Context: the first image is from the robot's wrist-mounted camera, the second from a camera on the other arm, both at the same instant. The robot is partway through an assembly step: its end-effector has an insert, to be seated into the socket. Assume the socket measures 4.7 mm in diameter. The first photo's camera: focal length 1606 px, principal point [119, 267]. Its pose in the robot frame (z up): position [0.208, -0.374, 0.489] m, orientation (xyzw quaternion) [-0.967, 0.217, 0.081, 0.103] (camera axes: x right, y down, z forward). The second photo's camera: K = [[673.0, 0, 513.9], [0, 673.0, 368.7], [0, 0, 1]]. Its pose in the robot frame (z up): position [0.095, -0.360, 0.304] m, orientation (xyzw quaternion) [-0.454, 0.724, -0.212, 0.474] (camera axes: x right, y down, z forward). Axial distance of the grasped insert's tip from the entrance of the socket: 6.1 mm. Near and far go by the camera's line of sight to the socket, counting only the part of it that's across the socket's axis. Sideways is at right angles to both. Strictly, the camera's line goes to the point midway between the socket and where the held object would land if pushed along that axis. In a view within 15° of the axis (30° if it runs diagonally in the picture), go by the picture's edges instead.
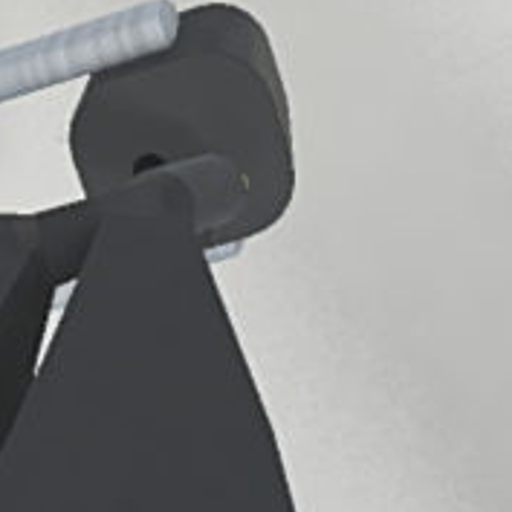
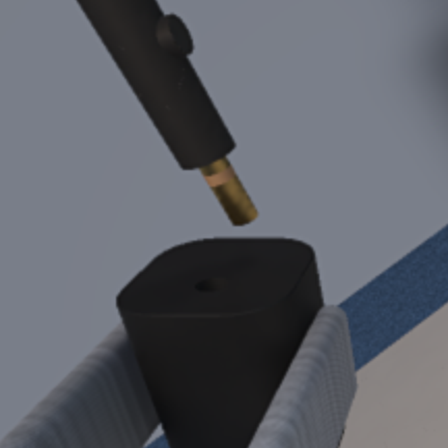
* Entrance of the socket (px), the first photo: [150, 171]
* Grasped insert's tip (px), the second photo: [245, 219]

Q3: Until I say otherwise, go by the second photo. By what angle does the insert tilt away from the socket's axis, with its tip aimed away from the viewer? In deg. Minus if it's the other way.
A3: +1

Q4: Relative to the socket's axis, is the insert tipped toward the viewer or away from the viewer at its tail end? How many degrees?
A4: Toward, 1°
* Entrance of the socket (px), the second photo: [212, 284]
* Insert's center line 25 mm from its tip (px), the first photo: [182, 200]
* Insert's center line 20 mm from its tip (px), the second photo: [170, 91]
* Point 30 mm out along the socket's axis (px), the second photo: [150, 63]

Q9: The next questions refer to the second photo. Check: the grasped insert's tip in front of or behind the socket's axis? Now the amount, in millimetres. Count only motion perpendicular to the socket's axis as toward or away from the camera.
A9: Behind, 8 mm

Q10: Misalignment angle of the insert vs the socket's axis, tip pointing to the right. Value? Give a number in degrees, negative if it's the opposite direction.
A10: +17

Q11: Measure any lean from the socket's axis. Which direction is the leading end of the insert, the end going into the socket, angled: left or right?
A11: right
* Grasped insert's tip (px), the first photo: [231, 183]
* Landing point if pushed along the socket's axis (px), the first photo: [231, 169]
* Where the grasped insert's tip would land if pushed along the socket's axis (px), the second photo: [254, 256]
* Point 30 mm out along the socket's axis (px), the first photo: [134, 244]
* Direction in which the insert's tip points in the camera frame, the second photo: [0.25, 0.72, 0.64]
